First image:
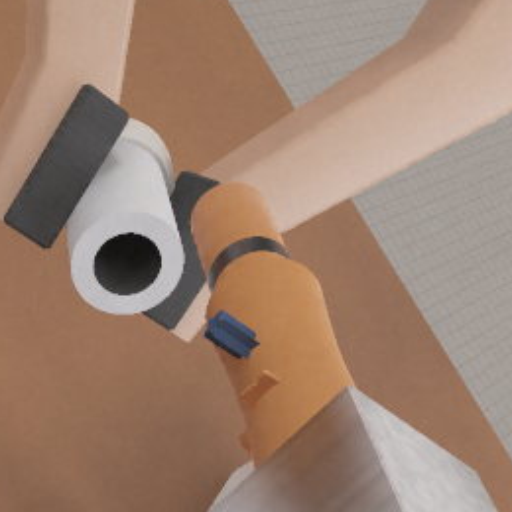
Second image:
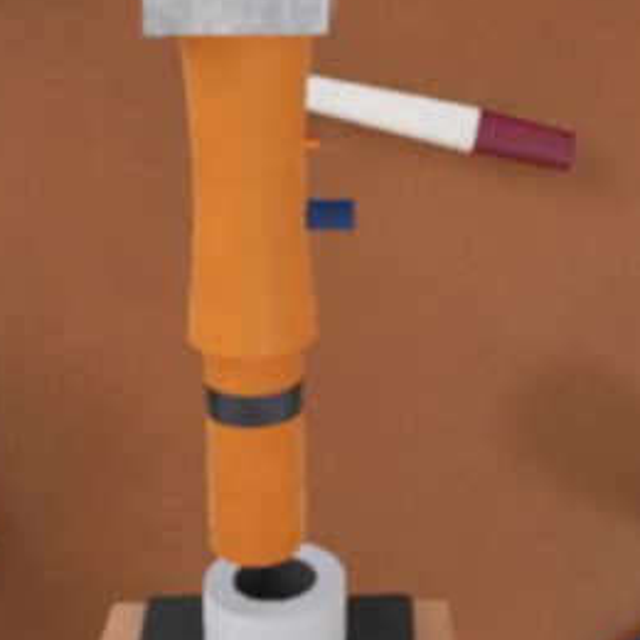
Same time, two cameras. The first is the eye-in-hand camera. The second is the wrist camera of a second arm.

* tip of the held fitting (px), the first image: (228, 217)
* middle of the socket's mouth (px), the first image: (127, 264)
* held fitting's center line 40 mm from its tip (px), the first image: (324, 472)
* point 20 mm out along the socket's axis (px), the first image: (146, 362)
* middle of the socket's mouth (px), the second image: (274, 578)
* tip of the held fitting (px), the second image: (258, 542)
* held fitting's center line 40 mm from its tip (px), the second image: (246, 58)
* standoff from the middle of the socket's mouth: 11.5 mm
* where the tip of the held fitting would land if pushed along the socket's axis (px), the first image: (210, 168)
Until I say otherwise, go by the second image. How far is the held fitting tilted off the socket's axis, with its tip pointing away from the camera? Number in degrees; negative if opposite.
0
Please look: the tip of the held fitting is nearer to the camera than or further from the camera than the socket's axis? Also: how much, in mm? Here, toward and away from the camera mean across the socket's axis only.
nearer, 14.0 mm
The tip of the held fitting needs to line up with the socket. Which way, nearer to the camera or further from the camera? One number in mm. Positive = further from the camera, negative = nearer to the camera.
14.0
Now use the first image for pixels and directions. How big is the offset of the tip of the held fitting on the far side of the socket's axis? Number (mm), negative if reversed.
-8.0
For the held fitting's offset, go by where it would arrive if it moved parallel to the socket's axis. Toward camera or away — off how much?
8.0 mm toward the camera.
